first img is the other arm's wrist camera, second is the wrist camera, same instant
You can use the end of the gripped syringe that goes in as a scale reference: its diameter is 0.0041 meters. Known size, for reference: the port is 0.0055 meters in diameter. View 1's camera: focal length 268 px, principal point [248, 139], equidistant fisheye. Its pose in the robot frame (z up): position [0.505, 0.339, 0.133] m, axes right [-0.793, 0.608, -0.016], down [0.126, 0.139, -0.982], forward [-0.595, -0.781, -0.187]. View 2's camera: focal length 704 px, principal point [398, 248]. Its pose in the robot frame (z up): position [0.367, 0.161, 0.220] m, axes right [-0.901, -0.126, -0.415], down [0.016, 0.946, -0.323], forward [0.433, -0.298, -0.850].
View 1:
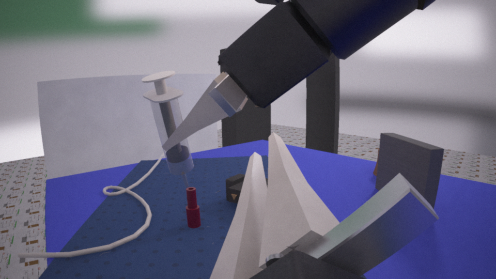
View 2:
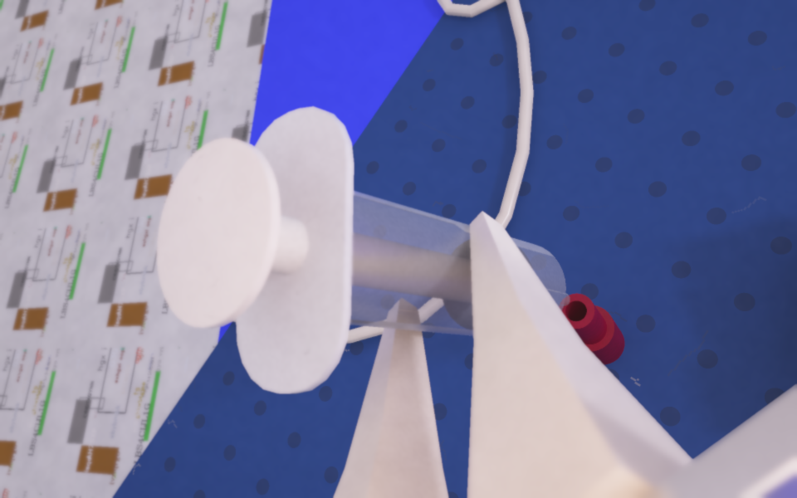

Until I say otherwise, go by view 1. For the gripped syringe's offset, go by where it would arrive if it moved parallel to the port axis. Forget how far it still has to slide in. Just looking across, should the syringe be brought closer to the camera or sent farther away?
closer
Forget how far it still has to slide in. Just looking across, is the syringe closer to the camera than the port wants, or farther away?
farther away
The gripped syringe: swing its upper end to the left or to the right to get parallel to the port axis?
right
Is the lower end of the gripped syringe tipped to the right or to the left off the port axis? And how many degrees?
right, 10°
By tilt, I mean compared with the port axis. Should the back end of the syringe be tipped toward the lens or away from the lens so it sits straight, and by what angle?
Away from the lens, 15°
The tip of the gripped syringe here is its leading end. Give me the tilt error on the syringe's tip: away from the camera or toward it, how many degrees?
Away from the camera, 15°
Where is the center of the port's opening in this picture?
[190, 188]
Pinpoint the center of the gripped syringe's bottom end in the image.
[187, 186]
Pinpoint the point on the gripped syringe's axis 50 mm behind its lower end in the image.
[174, 140]
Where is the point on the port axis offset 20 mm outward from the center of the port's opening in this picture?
[189, 169]
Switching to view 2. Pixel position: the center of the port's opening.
[576, 311]
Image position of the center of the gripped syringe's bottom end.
[564, 299]
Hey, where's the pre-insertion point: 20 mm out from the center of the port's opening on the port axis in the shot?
[559, 290]
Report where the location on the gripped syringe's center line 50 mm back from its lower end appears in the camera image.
[450, 277]
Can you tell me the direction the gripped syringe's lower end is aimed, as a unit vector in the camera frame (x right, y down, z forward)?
[0.65, 0.14, 0.75]
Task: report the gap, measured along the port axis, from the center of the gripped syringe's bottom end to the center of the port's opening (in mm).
2.4 mm
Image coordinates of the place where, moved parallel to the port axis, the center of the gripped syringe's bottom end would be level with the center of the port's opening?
[566, 301]
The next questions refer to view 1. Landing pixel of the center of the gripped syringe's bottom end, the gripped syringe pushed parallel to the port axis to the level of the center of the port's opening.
[187, 188]
